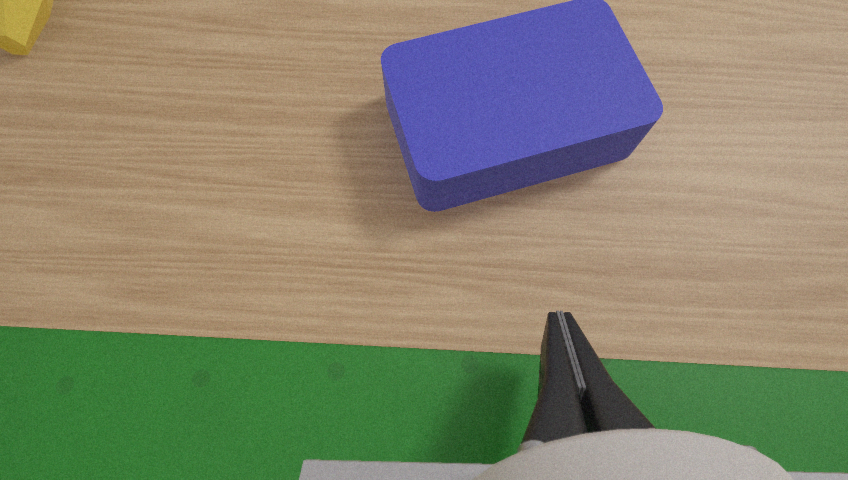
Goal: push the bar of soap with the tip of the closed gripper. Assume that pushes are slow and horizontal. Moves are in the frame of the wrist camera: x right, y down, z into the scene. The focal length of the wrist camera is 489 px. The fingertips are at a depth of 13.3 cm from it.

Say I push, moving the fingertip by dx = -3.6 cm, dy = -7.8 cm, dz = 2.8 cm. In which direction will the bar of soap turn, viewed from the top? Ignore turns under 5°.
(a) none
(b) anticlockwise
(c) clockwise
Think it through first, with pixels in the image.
The push goes from [555, 329] to [421, 76].
In the image, it goes mostly up.
The center of mass is at [512, 103]. Projected to the push's height, it's at [515, 94].
The push's line passes left of the center of mass.
Pushing up, left of the center of mass, turns it clockwise.
Answer: c
